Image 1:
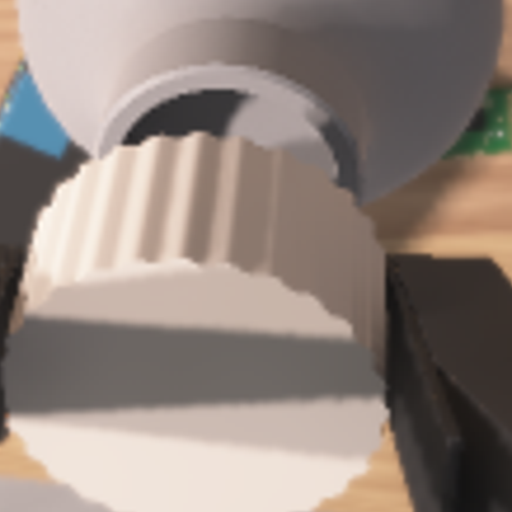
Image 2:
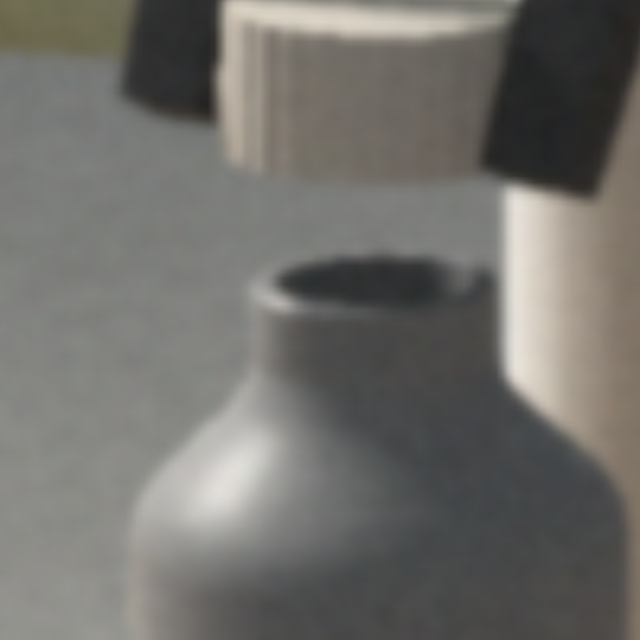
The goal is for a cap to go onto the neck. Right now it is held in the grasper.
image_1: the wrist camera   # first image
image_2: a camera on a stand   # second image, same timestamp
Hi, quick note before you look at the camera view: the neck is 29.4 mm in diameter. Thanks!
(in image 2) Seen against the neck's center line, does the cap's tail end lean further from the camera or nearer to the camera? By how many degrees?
0°
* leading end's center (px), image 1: [207, 276]
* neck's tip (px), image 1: [226, 181]
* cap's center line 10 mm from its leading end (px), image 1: [197, 347]
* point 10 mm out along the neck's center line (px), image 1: [215, 242]
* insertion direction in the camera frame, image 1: [0.17, -0.67, 0.73]
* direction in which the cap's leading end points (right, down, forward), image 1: [0.13, -0.66, 0.74]
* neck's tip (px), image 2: [374, 279]
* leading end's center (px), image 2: [371, 151]
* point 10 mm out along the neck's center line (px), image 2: [372, 197]
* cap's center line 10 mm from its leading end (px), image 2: [373, 68]
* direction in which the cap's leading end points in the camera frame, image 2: [-0.02, 0.99, 0.17]
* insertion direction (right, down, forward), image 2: [0.02, 0.98, 0.17]
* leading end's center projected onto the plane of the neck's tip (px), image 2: [374, 278]
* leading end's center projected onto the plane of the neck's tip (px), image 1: [224, 179]
